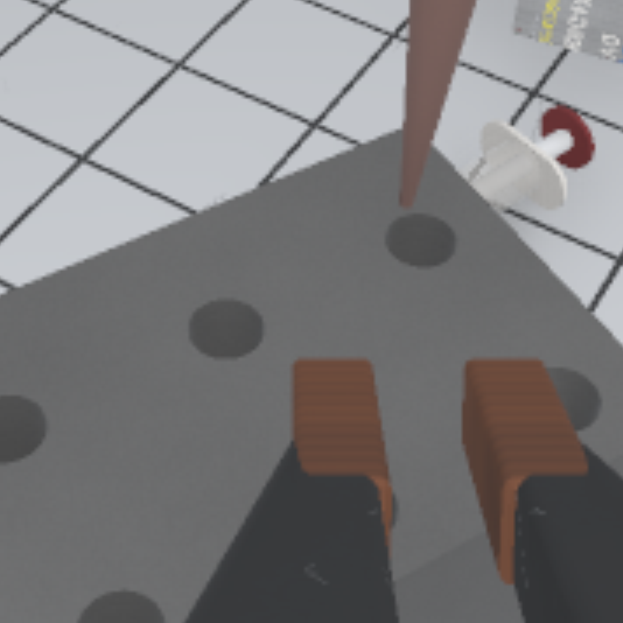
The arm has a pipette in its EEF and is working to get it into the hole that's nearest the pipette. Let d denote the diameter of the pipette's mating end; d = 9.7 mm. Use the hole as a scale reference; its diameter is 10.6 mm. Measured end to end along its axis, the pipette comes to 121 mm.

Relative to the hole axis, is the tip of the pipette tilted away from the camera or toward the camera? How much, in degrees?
away, 1 degree
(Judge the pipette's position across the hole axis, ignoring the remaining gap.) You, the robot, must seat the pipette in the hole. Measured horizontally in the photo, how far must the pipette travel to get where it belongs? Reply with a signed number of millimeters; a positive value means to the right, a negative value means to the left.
+3 mm
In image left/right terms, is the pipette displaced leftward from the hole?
Yes
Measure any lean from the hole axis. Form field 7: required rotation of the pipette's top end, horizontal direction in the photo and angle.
Left, 2°
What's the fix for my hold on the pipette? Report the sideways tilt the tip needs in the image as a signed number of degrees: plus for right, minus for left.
2°
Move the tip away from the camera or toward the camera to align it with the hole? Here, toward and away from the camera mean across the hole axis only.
away
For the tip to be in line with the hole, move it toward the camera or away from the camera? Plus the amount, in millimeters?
away, 4 mm
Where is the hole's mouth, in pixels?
(421, 240)
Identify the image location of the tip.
(406, 203)
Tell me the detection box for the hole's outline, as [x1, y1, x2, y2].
[385, 214, 457, 267]
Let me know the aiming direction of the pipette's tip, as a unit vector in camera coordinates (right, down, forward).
[-0.06, 0.66, 0.75]
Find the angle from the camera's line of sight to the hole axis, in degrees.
42 degrees
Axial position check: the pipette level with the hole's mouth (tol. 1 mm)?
no
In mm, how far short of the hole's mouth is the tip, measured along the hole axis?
11 mm
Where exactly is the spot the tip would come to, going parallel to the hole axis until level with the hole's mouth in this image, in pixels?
(399, 256)
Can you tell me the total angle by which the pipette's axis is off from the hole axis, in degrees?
2 degrees
